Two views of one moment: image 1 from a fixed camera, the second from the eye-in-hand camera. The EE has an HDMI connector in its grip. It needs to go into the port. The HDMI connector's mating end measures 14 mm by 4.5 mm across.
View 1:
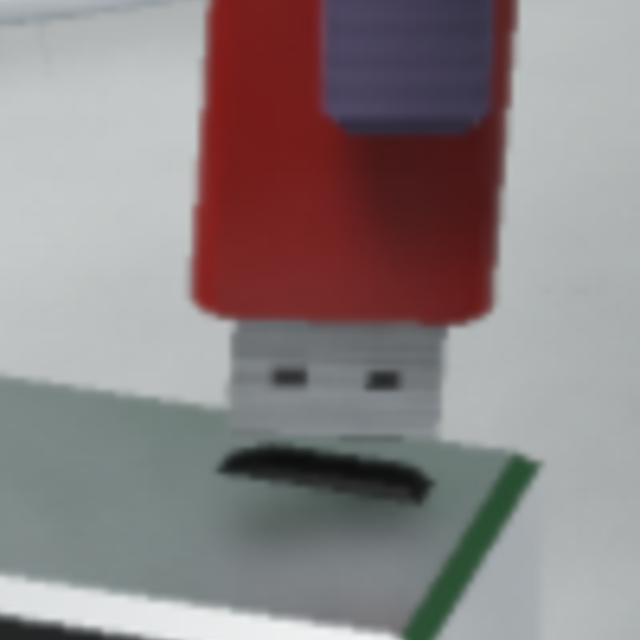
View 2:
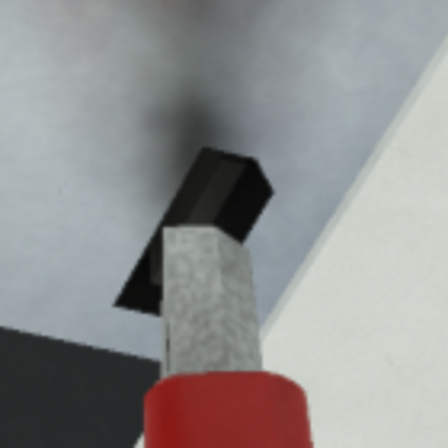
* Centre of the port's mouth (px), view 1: [329, 471]
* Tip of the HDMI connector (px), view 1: [332, 422]
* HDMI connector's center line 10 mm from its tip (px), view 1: [342, 284]
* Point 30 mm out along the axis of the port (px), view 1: [333, 54]
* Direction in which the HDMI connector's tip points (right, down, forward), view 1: [-0.09, 0.97, 0.22]
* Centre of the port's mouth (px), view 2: [198, 238]
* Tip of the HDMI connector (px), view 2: [204, 300]
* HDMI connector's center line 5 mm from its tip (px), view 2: [212, 394]
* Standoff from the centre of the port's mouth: 3.6 mm
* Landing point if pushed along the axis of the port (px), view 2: [199, 240]
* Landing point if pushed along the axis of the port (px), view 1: [331, 470]
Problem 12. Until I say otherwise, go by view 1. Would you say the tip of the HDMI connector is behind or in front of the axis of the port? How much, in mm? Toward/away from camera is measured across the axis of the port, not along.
0.0 mm
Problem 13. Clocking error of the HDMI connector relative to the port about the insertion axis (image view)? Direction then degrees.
CCW 20 deg
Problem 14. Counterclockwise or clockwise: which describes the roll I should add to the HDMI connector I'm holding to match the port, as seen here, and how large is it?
Clockwise, 20°.
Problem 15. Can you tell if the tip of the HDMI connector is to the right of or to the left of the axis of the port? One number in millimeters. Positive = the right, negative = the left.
0.2
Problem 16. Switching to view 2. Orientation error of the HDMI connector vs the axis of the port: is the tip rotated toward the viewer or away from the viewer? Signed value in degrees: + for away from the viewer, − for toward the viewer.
-3
